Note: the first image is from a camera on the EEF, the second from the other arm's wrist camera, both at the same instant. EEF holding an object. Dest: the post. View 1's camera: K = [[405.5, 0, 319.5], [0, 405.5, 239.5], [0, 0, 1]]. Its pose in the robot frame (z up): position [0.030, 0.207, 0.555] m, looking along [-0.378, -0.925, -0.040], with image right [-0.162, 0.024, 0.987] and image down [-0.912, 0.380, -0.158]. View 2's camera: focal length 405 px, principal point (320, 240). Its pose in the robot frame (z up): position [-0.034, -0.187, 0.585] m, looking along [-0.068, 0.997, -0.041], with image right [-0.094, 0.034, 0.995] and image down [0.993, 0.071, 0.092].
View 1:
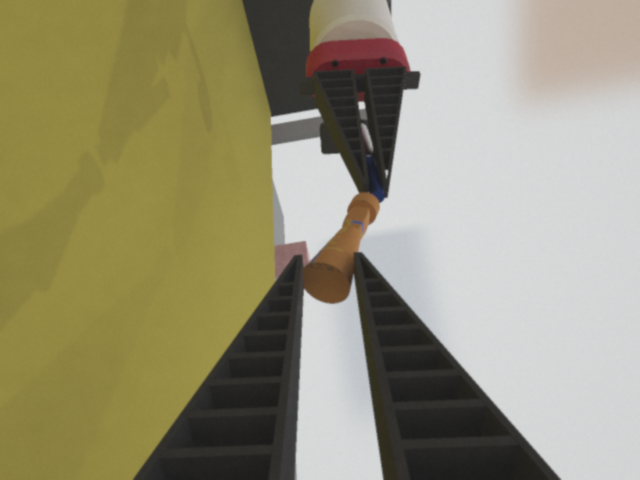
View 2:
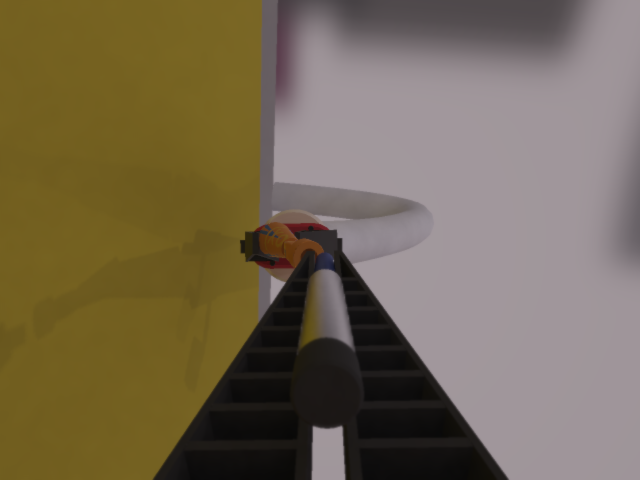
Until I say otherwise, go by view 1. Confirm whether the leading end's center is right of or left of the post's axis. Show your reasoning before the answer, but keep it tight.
Leading end at (365, 205), post at (377, 197)
Gap along the axis ≈ 7.0 mm
Pushed straight on, it lands at (364, 198)
Its miss has a component of 13.2 px left
Scale that way ≈ 1.86 px/mm
Offset = 13.2 / 1.86 = 7.1 mm
Final answer: Left
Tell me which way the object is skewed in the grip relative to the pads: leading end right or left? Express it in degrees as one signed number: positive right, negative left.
+20
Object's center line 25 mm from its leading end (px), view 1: (352, 230)
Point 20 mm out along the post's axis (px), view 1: (382, 216)
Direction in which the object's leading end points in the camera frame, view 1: [0.34, -0.55, 0.76]
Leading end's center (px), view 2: (309, 257)
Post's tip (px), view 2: (324, 261)
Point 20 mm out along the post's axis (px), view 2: (324, 253)
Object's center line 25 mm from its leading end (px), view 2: (293, 249)
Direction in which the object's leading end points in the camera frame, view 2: [0.34, 0.13, -0.93]
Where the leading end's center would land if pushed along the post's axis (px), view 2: (308, 260)
